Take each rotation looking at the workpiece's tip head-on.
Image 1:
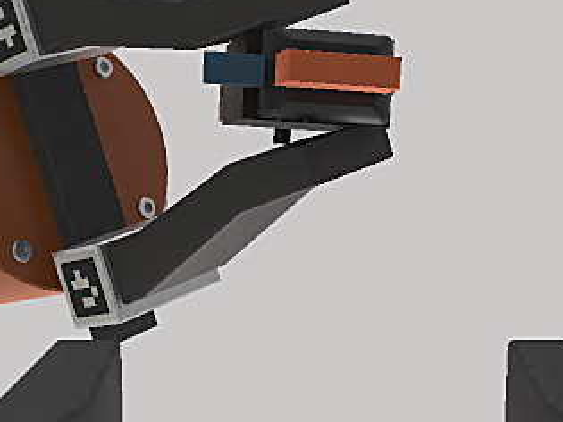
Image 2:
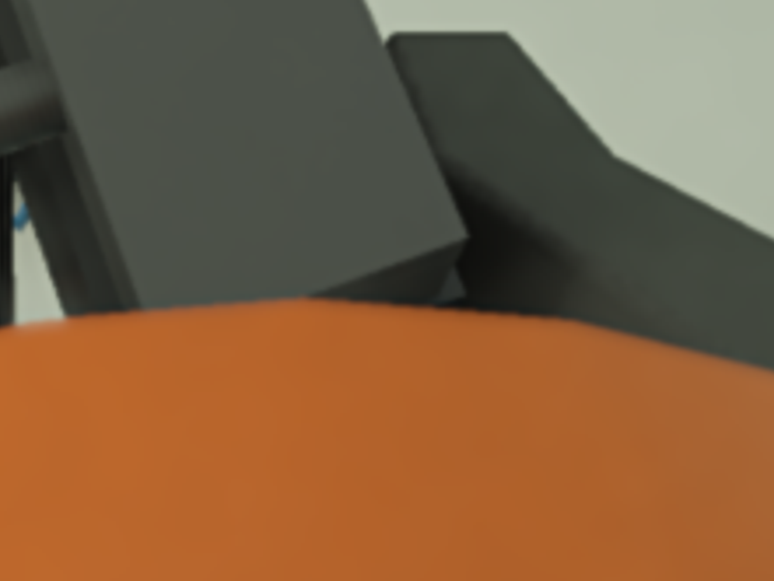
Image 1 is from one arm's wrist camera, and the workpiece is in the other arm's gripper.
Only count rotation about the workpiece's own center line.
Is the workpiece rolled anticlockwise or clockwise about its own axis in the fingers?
Clockwise
